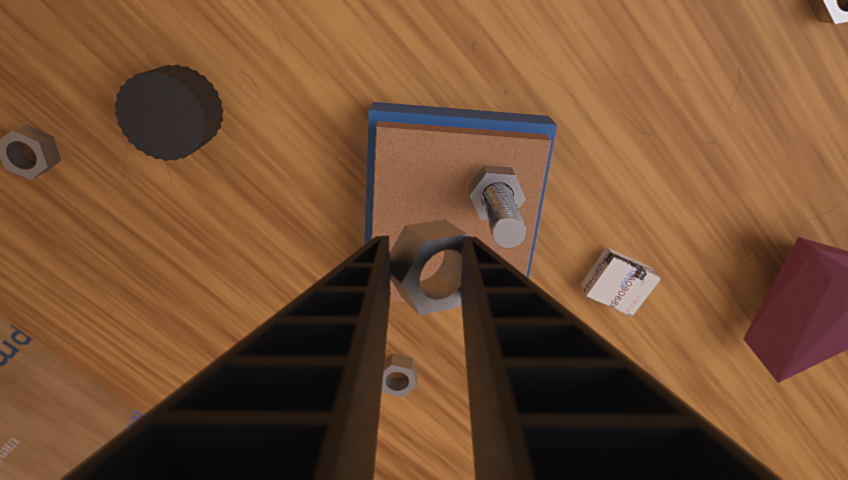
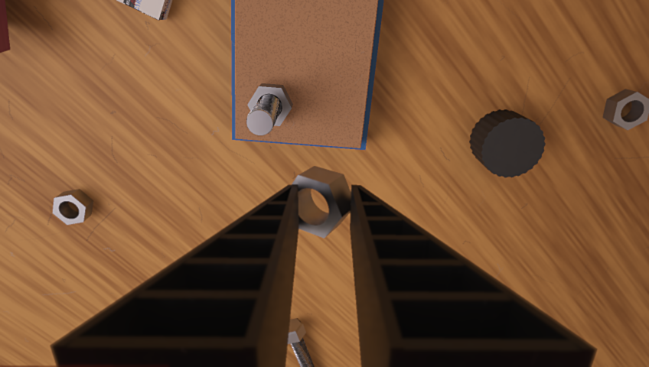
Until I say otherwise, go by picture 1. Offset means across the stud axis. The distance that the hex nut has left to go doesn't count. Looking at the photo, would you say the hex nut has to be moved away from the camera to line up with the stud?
Yes
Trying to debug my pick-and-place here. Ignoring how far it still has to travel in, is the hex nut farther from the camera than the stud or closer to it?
Closer
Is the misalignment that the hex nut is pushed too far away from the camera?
No
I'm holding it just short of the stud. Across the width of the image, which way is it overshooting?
To the left.
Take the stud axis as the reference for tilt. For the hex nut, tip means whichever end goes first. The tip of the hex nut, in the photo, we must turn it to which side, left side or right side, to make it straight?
right
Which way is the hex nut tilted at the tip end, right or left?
Left
